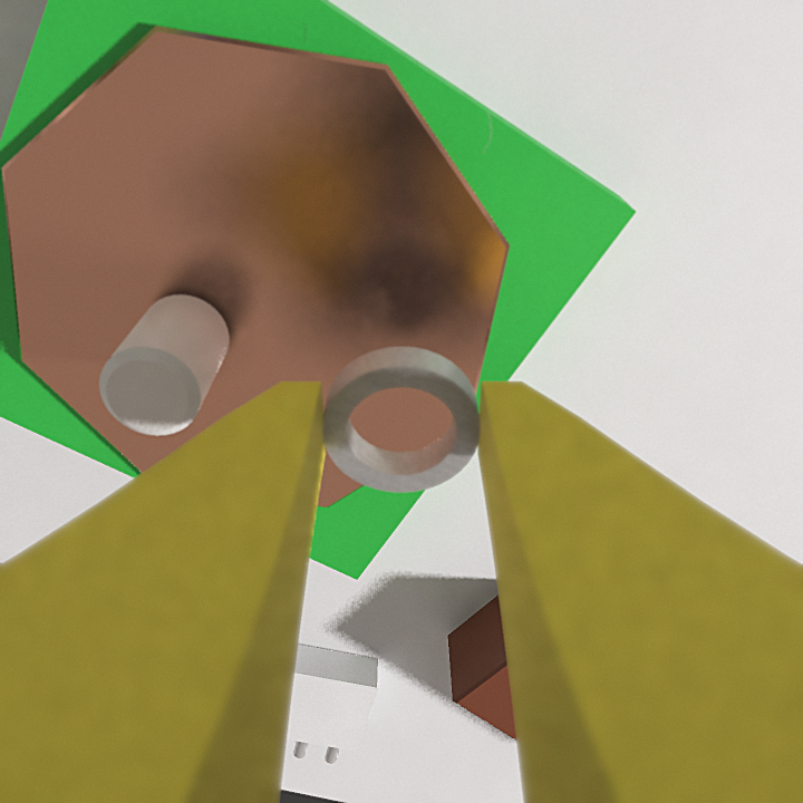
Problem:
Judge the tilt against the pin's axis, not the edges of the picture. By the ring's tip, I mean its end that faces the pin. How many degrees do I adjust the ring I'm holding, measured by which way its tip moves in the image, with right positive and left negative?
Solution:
2°
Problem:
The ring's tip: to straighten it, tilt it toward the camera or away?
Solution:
Away, by 6°.
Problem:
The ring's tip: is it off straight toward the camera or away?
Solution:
Toward, by 6°.
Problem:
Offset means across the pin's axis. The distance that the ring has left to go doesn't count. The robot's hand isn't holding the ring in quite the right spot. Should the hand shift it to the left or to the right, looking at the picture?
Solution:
It should shift it to the left.
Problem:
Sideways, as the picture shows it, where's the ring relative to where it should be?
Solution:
Too far right
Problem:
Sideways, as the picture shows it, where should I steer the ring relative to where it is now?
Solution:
Further left
